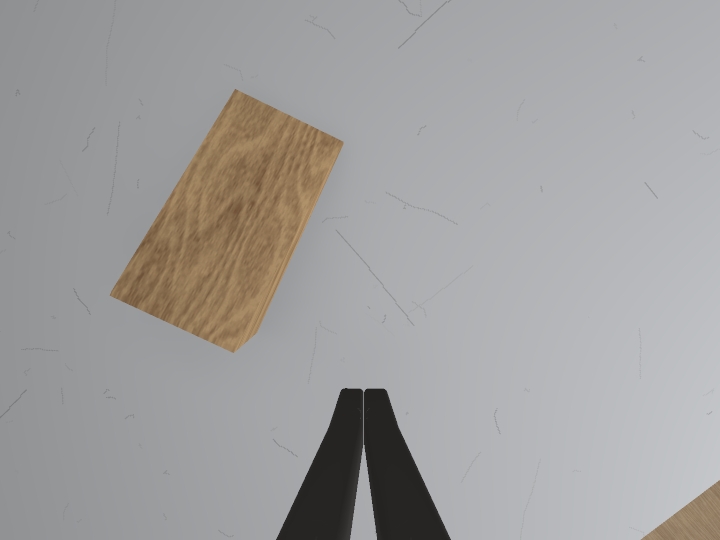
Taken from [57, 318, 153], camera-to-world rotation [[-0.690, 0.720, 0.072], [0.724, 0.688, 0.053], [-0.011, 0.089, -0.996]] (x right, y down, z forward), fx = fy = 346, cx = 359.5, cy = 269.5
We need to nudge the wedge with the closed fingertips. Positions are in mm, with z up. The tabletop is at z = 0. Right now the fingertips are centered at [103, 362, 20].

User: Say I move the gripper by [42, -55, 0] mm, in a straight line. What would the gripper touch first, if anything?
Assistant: Nothing
